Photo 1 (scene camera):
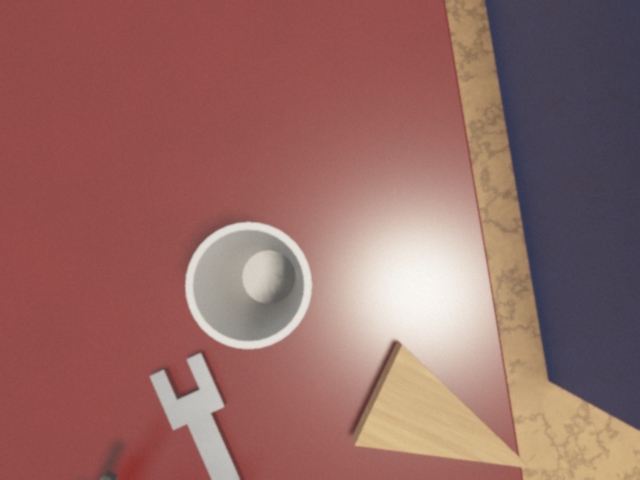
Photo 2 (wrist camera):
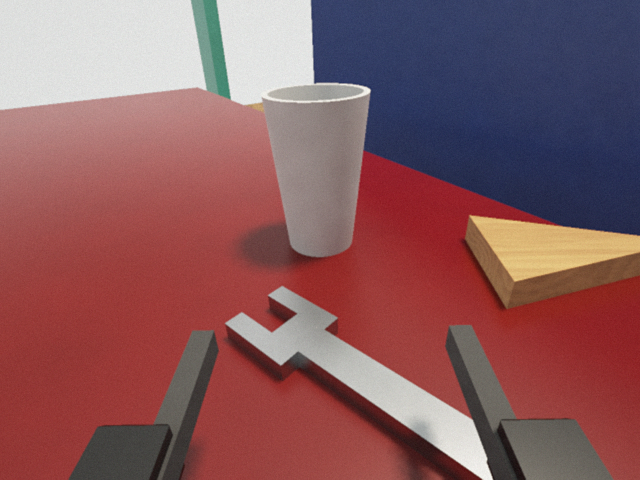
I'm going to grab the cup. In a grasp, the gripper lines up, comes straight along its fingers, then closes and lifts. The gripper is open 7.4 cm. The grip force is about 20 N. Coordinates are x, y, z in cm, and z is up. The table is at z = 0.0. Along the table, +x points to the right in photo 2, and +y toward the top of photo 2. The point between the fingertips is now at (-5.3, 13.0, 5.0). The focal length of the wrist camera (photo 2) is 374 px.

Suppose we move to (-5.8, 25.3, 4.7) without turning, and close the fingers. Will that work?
No.

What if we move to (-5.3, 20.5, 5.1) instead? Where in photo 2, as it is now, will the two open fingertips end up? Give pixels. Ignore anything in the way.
(252, 225) and (402, 221)

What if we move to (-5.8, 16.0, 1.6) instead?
(235, 344) and (404, 341)

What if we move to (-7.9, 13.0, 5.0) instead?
(140, 339) and (366, 335)

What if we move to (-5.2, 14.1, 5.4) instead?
(227, 305) and (442, 300)

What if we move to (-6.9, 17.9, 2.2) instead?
(218, 305) and (373, 302)

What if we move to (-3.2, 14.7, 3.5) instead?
(287, 333) and (483, 329)
